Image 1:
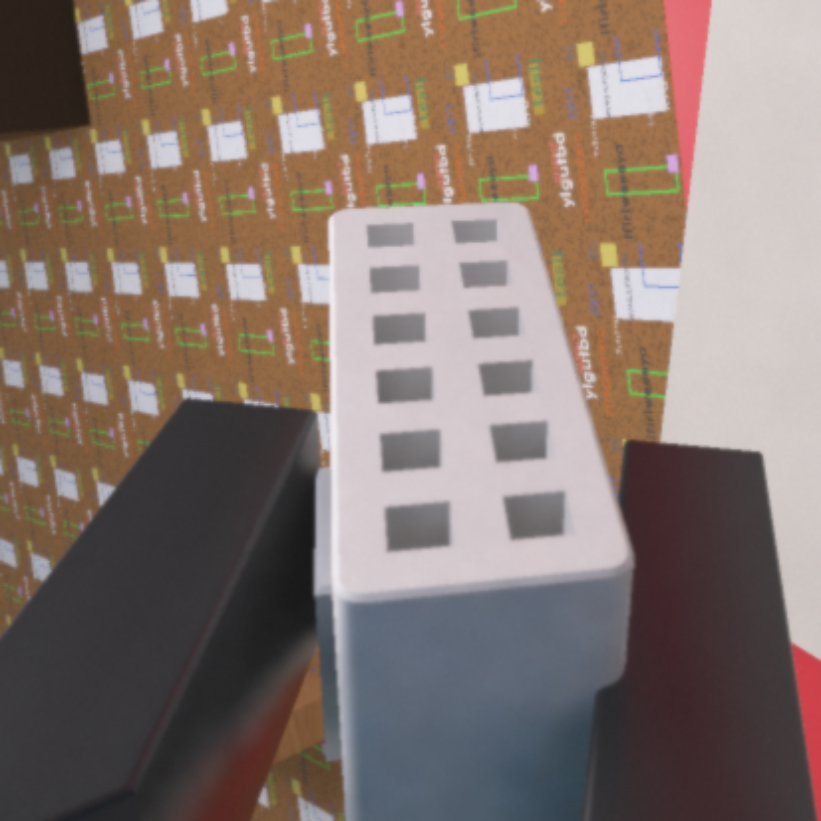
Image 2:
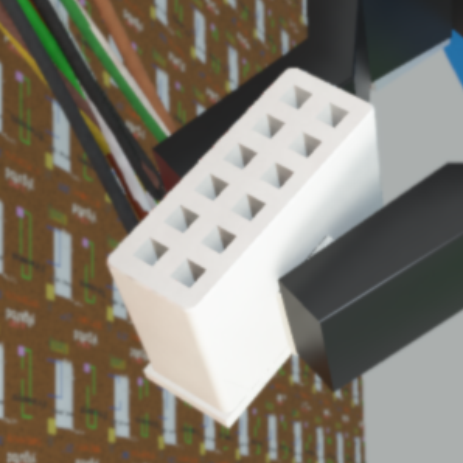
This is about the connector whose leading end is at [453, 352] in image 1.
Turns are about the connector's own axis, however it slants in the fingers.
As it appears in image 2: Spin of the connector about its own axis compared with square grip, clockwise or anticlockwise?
anticlockwise

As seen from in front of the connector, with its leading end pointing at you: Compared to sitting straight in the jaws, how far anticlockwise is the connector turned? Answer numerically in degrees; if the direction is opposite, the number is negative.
16
